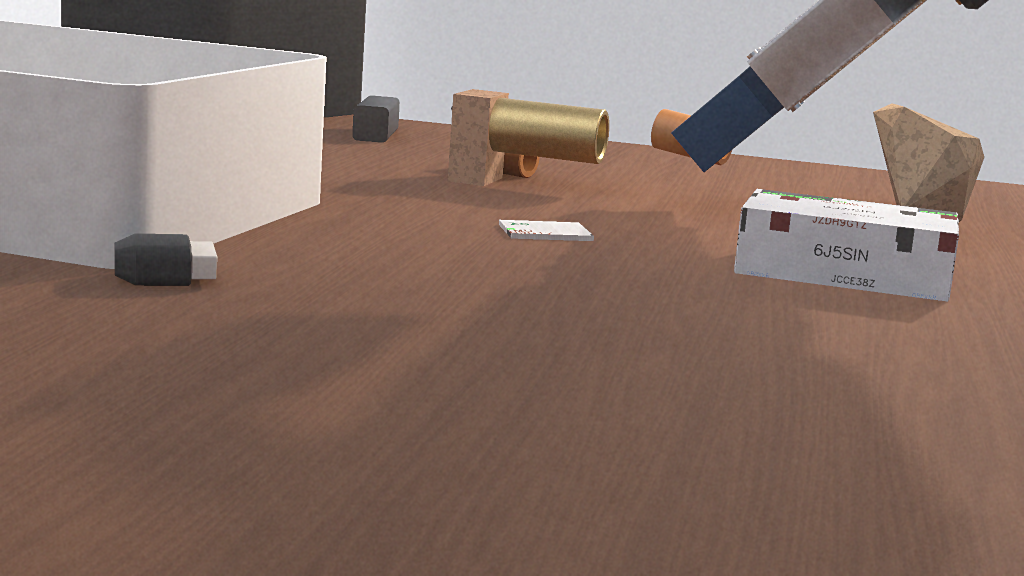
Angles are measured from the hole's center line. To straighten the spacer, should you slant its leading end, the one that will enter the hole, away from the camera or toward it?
toward
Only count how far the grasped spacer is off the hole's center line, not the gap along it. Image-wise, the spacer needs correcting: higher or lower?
Lower
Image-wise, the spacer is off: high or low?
High
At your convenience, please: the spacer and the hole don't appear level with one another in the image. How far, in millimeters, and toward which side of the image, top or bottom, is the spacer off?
Toward the top, 6.5 mm
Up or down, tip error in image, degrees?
Up 7°
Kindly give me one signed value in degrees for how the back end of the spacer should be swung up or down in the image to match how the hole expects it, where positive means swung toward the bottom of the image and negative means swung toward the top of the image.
-7°
